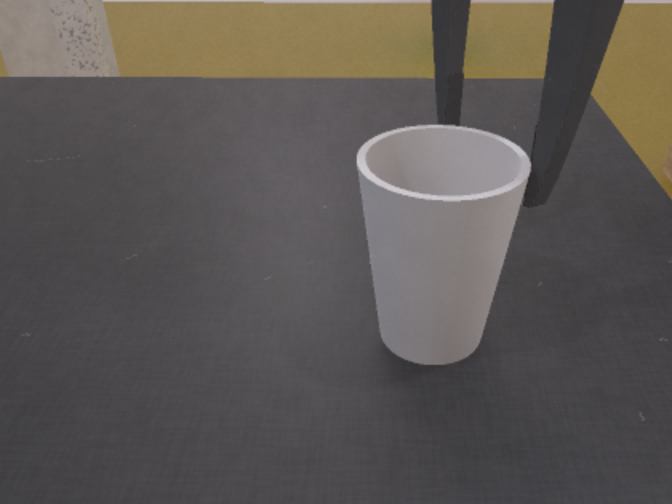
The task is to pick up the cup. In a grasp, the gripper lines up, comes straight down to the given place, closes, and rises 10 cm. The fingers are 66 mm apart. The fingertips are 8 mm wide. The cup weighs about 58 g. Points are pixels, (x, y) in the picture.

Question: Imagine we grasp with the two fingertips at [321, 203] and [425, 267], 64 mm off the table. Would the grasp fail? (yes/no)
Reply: yes
